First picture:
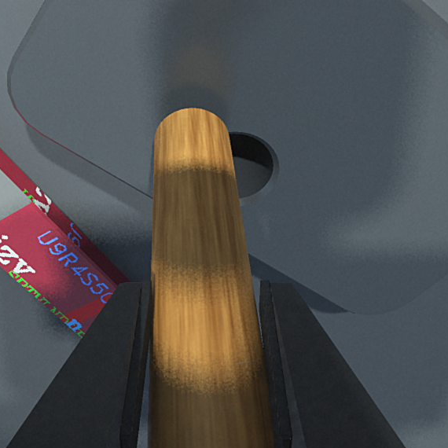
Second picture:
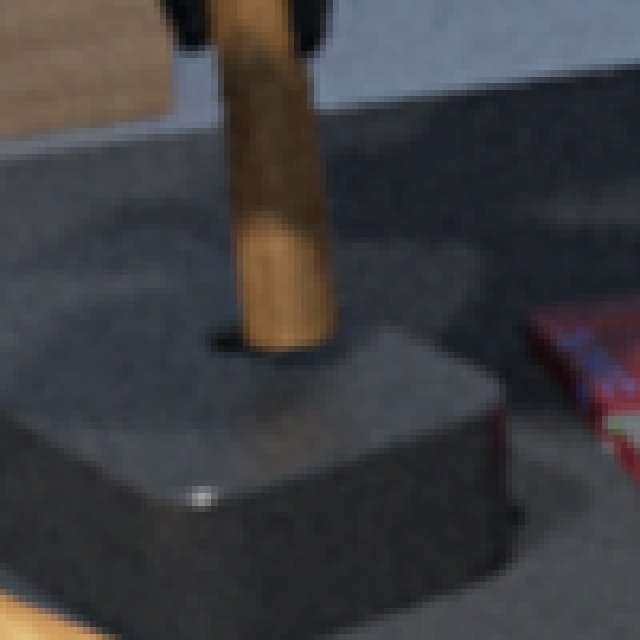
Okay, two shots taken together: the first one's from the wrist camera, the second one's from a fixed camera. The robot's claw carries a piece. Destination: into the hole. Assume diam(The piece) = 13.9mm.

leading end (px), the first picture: (191, 142)
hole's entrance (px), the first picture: (234, 170)
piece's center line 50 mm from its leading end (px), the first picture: (206, 349)
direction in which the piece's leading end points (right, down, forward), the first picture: [-0.05, -0.61, 0.79]
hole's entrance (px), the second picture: (264, 335)
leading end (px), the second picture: (292, 329)
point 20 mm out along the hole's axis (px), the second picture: (257, 205)
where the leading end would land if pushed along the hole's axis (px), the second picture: (294, 362)
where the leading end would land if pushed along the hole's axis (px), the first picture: (192, 128)
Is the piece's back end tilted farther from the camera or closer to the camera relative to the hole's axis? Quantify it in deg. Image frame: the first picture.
closer, 1°
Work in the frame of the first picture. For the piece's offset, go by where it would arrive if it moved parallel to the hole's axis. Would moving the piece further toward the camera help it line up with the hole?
No
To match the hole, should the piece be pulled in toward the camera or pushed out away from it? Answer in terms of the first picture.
Pushed out
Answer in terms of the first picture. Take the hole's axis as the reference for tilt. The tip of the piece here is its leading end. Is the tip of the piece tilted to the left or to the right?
The tip is tilted to the left.
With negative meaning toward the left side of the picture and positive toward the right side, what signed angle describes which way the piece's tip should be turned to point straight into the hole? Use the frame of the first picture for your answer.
+3°
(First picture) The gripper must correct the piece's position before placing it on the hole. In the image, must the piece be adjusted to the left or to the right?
To the right
